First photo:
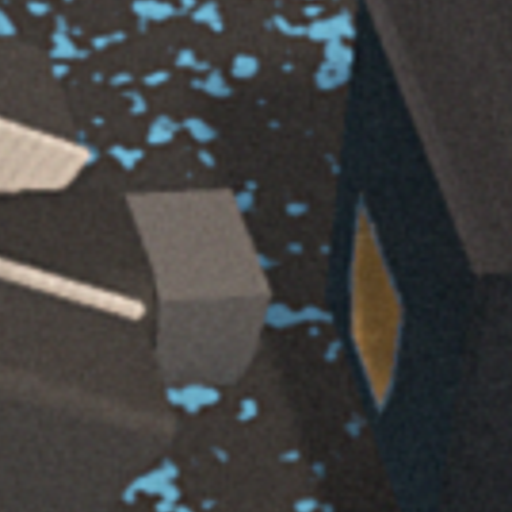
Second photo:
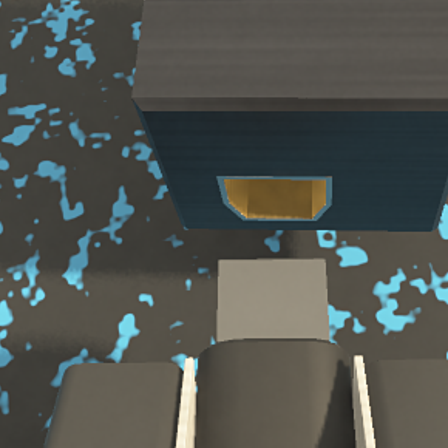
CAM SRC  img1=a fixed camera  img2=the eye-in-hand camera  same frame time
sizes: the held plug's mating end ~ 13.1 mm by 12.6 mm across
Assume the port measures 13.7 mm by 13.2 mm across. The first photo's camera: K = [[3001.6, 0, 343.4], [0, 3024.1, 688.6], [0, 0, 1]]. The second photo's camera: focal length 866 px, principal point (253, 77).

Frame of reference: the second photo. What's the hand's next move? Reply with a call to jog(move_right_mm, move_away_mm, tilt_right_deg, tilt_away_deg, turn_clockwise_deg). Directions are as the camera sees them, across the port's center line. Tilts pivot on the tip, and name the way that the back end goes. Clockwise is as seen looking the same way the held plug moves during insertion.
jog(0.3, 4.2, -3, 8, -3)
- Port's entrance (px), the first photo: (373, 313)
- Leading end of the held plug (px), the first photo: (238, 295)
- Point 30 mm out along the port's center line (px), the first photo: (41, 354)
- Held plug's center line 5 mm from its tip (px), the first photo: (183, 298)
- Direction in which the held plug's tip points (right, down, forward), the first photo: [0.93, -0.11, 0.35]
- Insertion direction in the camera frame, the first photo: [0.96, -0.15, 0.22]
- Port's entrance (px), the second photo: (276, 199)
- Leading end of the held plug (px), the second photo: (272, 281)
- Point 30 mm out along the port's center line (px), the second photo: (270, 436)
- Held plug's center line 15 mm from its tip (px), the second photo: (274, 405)
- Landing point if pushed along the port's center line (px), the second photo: (275, 187)
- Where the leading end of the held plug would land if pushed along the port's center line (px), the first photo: (378, 278)
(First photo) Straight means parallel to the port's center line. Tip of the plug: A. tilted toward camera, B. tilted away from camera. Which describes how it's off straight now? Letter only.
B
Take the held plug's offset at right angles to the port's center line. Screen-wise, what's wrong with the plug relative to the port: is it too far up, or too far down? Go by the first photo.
It's too far up on the screen.
